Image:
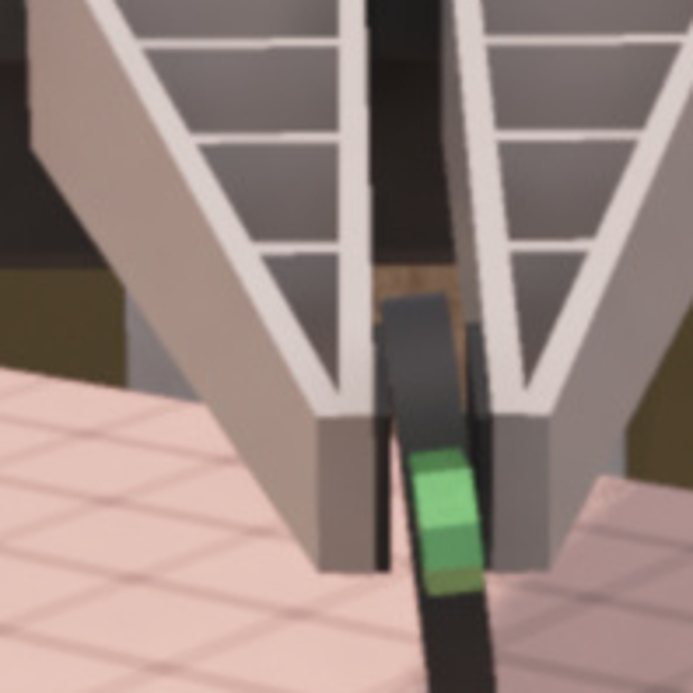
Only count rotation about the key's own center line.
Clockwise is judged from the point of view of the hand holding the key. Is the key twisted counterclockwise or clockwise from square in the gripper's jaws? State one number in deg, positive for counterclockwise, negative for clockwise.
-7

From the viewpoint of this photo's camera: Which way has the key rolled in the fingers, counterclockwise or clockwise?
counterclockwise
